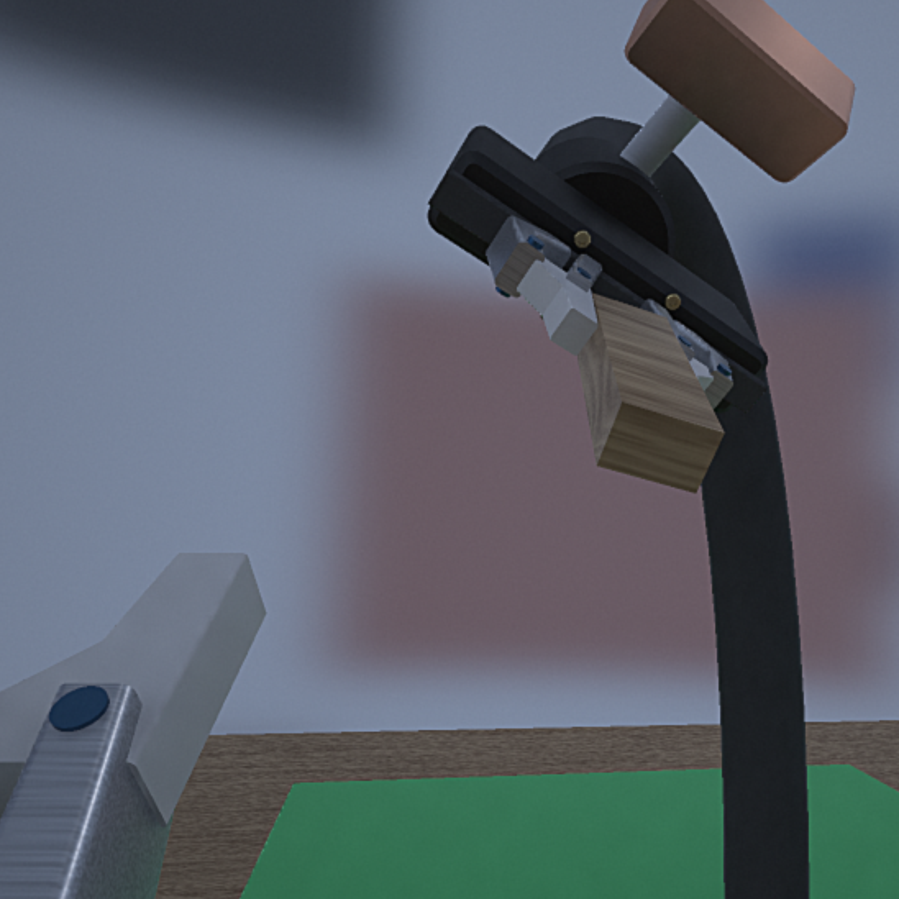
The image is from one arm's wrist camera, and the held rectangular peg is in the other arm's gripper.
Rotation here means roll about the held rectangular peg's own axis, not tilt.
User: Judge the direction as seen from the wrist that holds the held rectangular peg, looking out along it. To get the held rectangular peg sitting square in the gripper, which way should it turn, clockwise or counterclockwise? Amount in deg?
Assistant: 15.5° counterclockwise

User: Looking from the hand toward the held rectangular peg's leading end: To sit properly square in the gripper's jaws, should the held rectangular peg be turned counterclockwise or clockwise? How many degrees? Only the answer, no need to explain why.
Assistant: 15.5° counterclockwise

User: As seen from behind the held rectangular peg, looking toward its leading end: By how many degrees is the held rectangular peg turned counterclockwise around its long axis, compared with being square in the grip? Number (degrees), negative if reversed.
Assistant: -15.5
